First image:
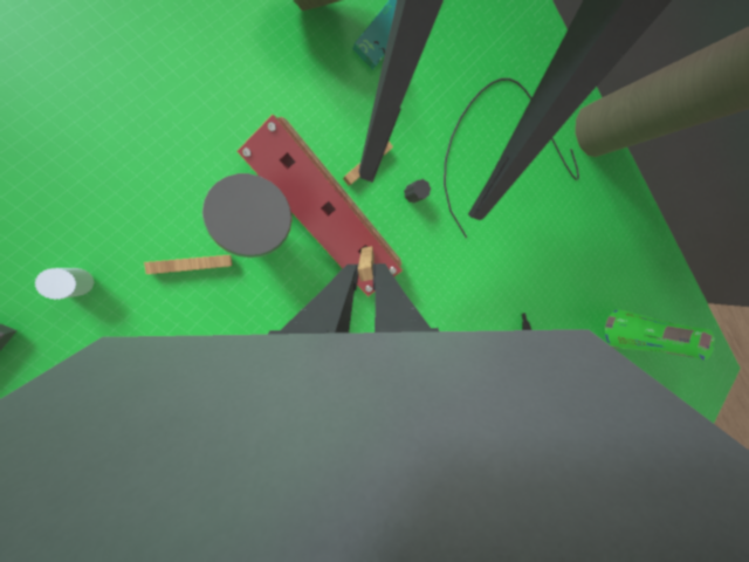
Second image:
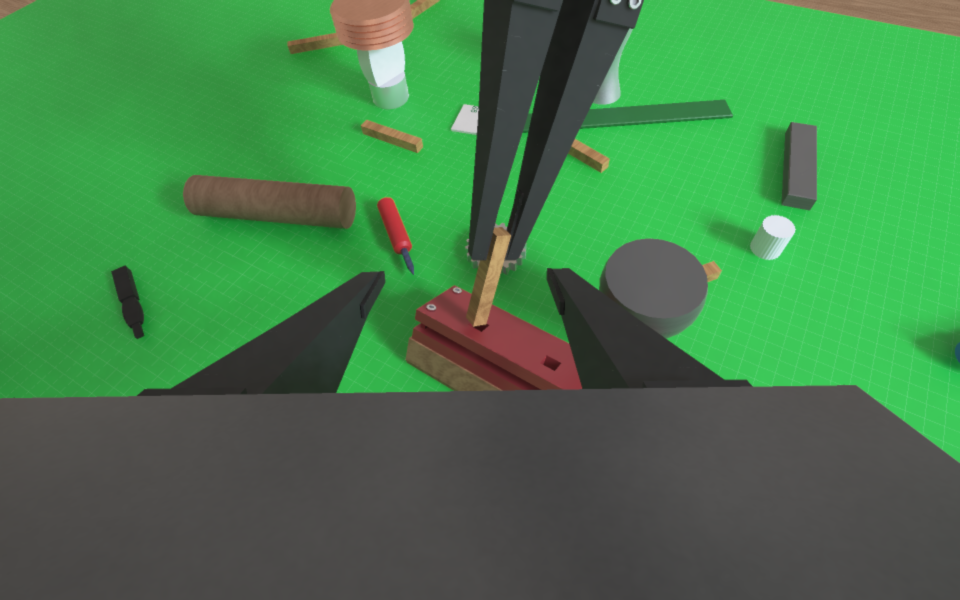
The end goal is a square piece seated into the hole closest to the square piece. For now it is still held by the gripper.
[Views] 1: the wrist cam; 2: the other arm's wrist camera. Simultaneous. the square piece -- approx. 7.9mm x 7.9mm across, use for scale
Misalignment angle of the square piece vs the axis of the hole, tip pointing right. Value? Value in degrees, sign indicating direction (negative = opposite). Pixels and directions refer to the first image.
+1
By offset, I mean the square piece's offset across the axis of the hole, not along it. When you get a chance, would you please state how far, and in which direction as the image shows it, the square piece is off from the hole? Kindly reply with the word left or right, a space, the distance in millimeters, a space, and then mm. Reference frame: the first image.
right 2 mm
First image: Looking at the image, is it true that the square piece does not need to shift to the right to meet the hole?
Yes
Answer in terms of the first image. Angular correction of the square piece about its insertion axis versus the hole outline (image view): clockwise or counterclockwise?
counterclockwise
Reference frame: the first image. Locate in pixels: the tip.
(368, 252)
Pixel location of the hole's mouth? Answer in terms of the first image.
(365, 251)
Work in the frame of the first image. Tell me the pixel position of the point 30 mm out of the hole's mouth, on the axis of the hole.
(363, 263)
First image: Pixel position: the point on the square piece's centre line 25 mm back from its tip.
(367, 261)
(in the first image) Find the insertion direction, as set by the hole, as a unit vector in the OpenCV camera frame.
[0.00, -0.36, 0.93]
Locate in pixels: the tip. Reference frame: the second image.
(476, 320)
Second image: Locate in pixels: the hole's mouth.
(478, 324)
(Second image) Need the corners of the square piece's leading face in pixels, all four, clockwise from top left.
(465, 317), (478, 315), (486, 324), (473, 326)
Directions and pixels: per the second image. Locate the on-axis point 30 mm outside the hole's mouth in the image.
(491, 276)
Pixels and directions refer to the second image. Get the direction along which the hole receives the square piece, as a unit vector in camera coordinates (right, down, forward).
[-0.20, 0.82, 0.53]
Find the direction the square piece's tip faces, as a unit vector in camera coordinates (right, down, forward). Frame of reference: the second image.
[-0.21, 0.82, 0.54]
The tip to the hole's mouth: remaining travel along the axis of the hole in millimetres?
3 mm
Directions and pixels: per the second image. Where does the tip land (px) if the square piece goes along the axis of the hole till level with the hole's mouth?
(474, 325)
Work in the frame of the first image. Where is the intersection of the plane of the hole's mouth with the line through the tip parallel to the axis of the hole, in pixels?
(368, 251)
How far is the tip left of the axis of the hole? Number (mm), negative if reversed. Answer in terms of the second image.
+2
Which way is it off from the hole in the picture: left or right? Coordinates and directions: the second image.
Left
